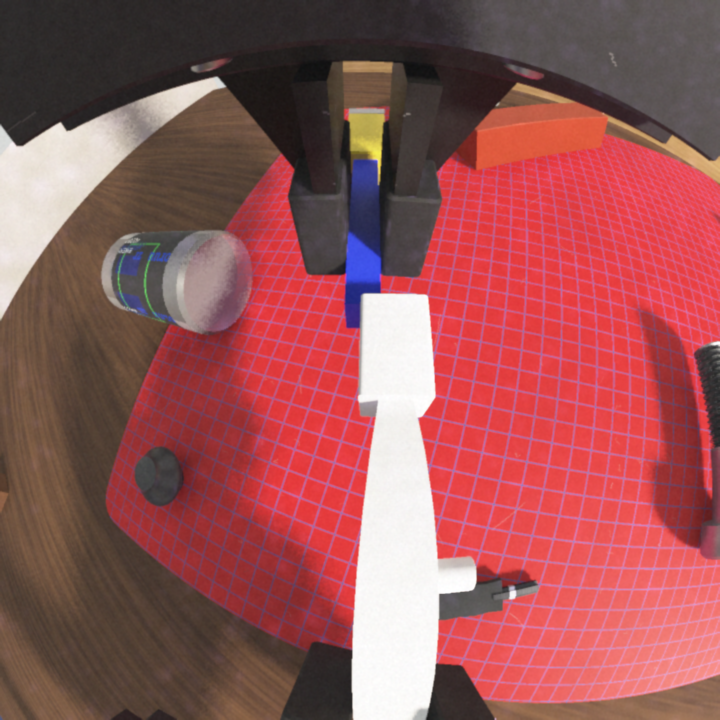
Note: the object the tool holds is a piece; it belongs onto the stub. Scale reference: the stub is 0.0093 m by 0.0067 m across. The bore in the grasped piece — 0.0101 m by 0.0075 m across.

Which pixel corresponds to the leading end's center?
[392, 314]
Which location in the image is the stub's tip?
[362, 317]
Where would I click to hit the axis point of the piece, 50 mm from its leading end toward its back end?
[391, 608]
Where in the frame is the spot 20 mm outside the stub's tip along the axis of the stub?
[360, 419]
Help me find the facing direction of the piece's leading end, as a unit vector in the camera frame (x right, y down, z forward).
[0.02, -0.92, 0.39]
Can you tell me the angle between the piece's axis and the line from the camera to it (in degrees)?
59 deg
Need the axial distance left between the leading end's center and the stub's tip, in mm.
1.5 mm
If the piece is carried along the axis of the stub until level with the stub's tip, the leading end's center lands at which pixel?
[391, 307]
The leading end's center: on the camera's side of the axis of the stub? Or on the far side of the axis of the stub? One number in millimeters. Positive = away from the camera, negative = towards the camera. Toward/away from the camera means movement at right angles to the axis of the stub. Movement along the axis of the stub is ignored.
-3.6
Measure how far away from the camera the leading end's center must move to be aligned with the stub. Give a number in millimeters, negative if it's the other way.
3.6
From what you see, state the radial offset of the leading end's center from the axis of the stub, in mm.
6.6 mm
